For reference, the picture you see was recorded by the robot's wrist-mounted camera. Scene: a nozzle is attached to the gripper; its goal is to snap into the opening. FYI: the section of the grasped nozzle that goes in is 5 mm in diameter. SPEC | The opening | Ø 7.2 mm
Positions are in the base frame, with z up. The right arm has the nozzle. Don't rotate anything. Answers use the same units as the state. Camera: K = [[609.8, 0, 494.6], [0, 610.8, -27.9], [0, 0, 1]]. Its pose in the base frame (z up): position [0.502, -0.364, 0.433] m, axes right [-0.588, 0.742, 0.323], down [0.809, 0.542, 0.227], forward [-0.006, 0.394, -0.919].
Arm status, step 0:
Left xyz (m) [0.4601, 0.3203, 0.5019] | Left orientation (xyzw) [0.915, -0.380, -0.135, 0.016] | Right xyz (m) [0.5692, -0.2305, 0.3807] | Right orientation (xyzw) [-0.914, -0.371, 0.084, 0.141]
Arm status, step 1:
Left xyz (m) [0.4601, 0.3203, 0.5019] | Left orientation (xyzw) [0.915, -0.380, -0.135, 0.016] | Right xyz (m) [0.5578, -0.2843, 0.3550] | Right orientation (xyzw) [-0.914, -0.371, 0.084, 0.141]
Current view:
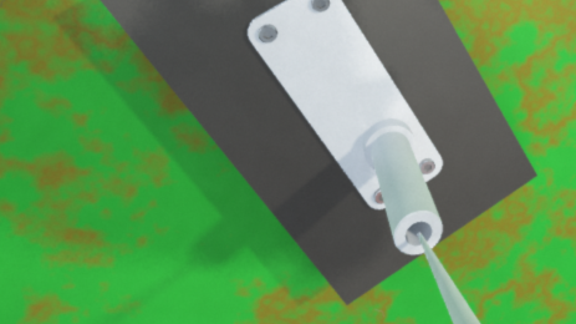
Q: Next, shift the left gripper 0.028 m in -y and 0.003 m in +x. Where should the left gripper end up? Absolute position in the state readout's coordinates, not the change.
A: [0.4631, 0.2923, 0.5019]
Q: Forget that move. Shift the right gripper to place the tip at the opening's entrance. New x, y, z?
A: [0.5579, -0.2844, 0.3548]
